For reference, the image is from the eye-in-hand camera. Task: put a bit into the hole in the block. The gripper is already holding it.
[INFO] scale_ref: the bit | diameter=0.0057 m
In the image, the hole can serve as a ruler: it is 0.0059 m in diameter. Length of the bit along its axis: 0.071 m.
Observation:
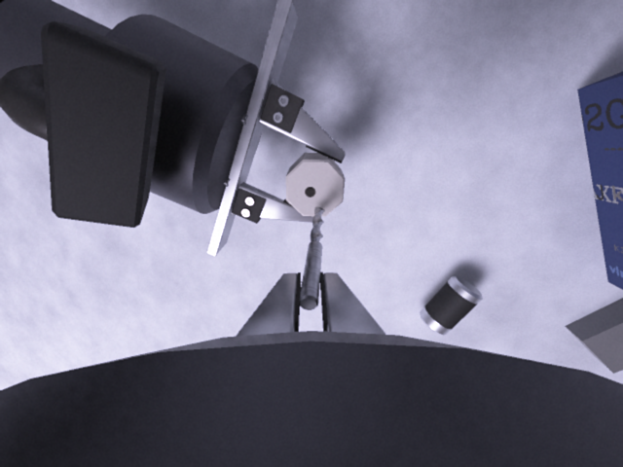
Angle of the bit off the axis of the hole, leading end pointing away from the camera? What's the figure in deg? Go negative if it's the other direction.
0
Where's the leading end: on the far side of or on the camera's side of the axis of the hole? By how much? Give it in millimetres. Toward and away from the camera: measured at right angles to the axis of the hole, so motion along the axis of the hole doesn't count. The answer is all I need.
9.0 mm to the far side
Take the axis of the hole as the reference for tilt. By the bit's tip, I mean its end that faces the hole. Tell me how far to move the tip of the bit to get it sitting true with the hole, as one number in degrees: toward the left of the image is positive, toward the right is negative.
4°
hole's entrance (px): (310, 192)
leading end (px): (319, 209)
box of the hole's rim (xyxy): [304, 186, 315, 197]
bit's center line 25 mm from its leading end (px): (317, 230)
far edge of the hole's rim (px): (310, 197)
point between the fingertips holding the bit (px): (310, 276)
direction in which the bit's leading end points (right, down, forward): [0.08, -0.46, 0.88]
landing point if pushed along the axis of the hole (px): (319, 207)
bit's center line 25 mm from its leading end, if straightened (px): (321, 230)
